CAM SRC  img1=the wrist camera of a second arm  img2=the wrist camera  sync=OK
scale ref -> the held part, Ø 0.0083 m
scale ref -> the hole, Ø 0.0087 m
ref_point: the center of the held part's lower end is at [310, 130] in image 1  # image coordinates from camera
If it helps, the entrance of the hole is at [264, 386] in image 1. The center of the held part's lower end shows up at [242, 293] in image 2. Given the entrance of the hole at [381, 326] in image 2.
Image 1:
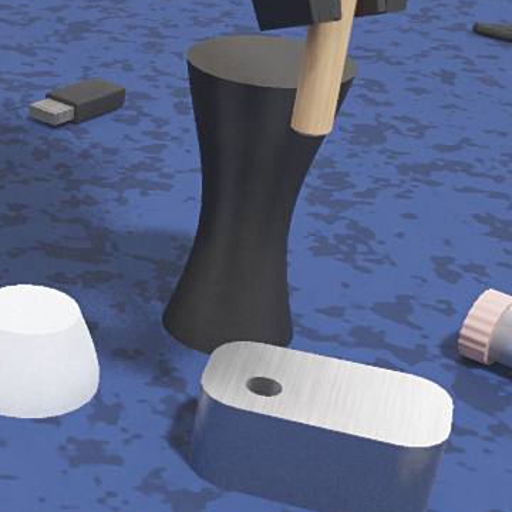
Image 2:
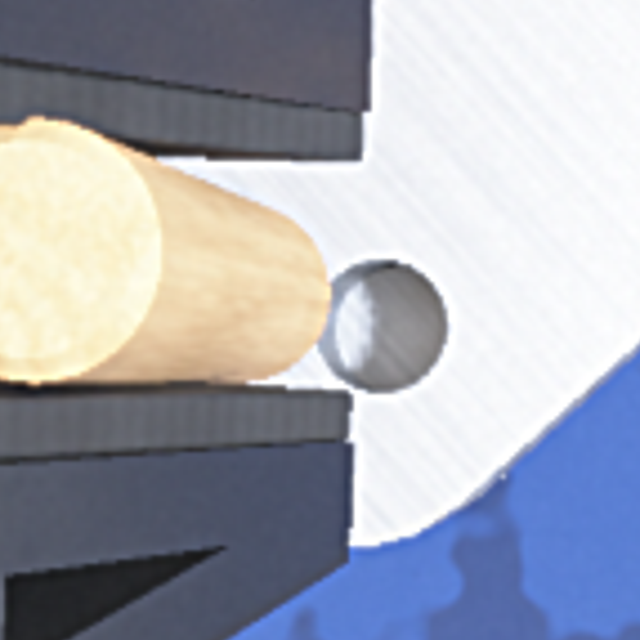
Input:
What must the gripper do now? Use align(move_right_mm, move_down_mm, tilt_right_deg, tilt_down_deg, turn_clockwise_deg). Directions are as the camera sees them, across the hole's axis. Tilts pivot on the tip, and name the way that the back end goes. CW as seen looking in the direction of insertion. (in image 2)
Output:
align(0.6, 0.0, 0, 0, 0)
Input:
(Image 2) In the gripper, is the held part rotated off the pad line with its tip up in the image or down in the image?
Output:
down
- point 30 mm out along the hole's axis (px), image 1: [285, 274]
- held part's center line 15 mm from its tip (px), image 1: [323, 60]
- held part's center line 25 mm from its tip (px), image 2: [154, 275]
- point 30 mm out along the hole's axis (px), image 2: [332, 313]
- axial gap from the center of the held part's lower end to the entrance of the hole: 64 mm
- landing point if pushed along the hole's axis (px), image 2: [371, 325]
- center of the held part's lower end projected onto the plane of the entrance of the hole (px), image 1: [262, 385]
